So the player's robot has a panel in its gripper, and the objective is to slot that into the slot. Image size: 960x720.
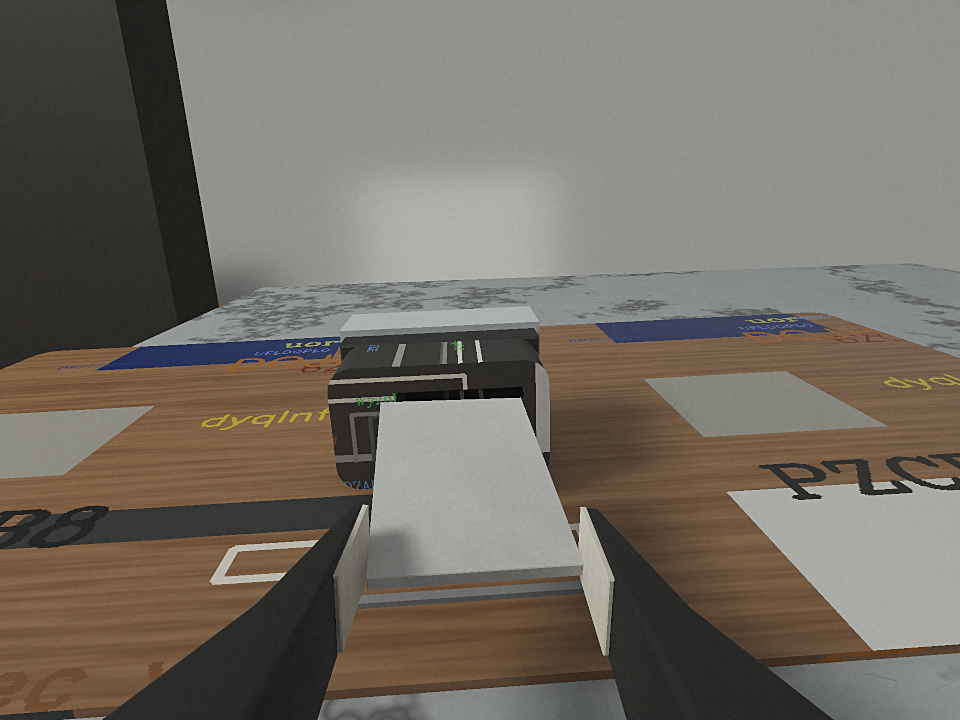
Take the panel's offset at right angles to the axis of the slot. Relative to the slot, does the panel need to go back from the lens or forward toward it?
Back from the lens, 5.4 mm.

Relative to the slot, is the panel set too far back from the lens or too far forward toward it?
Too far forward toward the lens, 5.4 mm.

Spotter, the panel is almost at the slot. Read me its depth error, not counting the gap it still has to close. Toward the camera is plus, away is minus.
+5.4 mm

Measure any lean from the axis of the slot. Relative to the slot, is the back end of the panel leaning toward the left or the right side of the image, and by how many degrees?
Toward the right side, 4 degrees

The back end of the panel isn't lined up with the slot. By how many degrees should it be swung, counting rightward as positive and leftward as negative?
-4°

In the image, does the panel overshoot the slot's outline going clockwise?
Yes.

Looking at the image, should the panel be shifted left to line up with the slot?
No

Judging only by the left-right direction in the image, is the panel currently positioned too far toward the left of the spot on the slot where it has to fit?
Yes

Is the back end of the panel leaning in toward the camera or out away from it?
away

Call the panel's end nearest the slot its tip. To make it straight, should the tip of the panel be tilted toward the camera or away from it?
The tip should be tilted 8° away from the camera.
